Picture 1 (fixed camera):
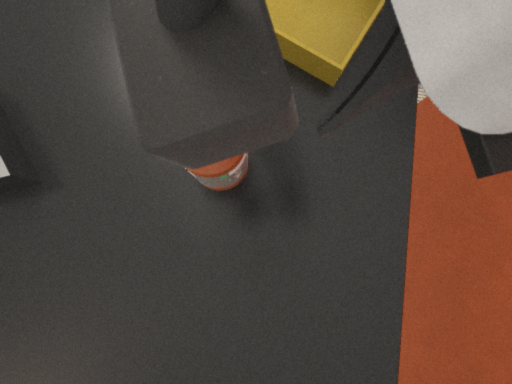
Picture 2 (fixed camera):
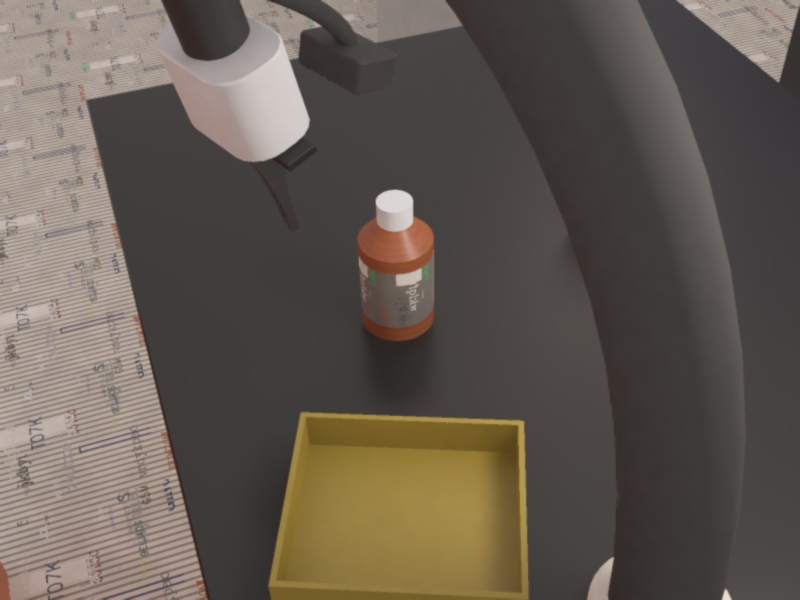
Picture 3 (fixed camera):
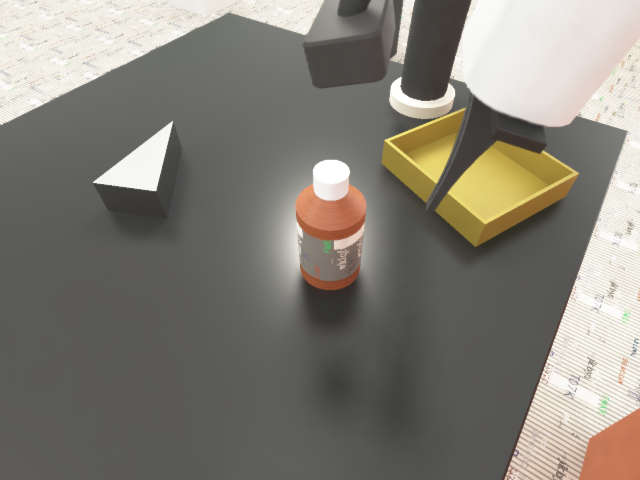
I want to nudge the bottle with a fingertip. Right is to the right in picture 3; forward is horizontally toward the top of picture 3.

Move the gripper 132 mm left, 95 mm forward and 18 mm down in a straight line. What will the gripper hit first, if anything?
The bottle
